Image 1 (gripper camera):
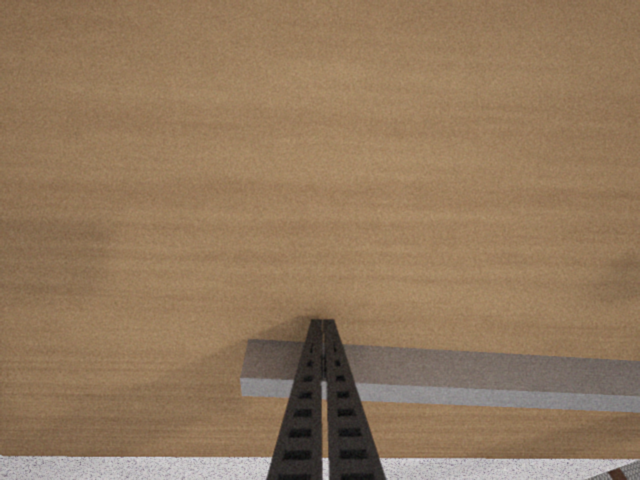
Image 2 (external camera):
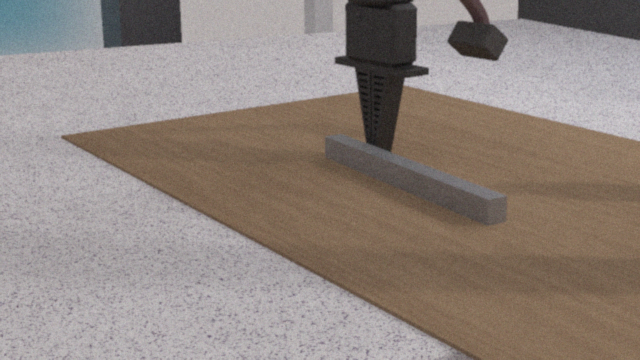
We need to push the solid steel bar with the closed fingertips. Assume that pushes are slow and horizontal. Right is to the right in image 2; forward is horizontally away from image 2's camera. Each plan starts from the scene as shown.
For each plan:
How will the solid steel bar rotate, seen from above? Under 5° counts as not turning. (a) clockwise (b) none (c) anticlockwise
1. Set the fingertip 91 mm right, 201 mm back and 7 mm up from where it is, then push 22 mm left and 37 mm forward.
b
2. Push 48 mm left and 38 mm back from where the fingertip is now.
c
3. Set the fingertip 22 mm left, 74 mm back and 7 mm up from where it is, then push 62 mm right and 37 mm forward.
a
